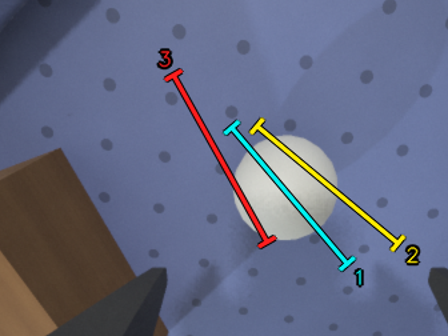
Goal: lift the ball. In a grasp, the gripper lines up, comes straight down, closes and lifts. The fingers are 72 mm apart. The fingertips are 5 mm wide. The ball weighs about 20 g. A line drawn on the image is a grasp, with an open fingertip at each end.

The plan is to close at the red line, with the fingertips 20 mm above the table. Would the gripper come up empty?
Yes
